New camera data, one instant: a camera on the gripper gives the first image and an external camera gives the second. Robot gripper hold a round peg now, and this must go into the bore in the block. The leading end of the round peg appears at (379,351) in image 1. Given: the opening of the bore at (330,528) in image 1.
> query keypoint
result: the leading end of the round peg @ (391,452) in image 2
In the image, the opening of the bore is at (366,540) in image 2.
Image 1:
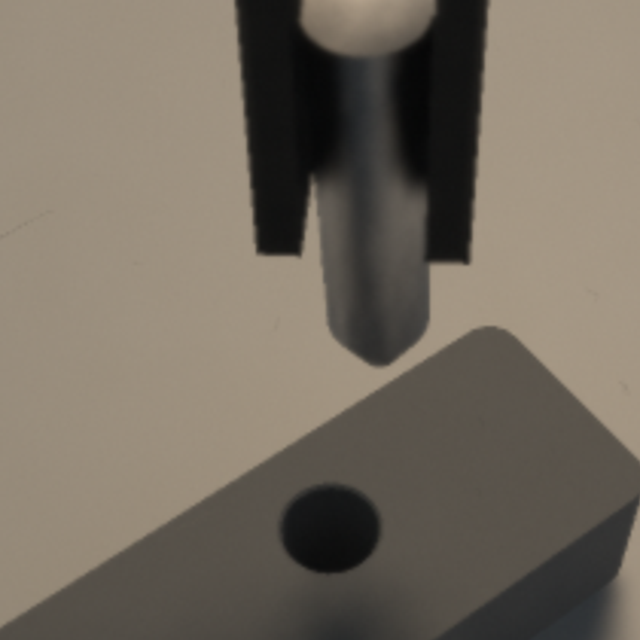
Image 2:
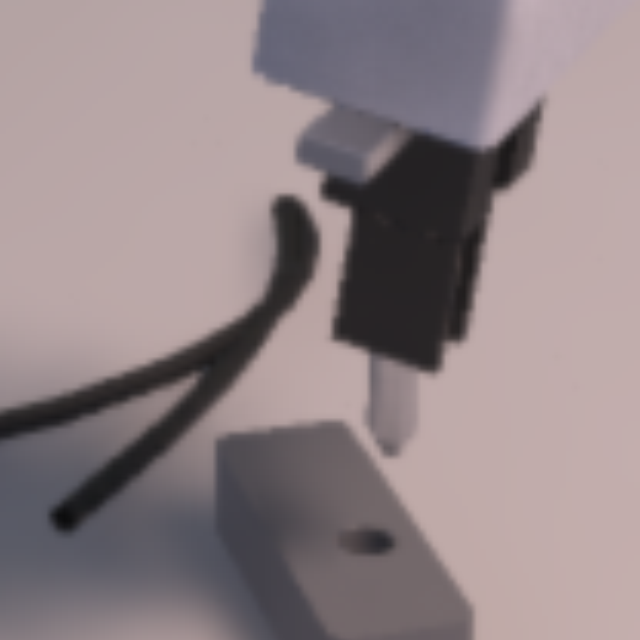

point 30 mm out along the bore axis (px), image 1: (319,374)
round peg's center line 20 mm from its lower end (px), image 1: (374,219)
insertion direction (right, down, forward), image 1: [0.01, 0.49, 0.87]
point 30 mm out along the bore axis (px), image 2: (369,409)
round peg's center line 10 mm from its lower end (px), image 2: (393,407)
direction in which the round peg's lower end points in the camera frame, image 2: [-0.02, 0.96, 0.29]
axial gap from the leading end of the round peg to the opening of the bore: 0.0246 m
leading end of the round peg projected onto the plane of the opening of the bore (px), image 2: (388,560)
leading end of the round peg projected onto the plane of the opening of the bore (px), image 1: (380,478)
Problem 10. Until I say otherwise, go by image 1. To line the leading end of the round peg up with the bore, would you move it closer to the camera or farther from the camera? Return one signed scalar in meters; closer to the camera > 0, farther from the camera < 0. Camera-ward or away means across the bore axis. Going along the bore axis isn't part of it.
0.0064
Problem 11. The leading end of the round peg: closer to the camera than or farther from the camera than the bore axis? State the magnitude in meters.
0.0064 m farther
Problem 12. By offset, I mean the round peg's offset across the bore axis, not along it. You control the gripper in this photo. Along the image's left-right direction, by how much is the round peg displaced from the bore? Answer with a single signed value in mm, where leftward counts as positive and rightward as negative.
-6.0 mm
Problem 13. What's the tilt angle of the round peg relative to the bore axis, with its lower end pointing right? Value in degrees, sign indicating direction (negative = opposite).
1
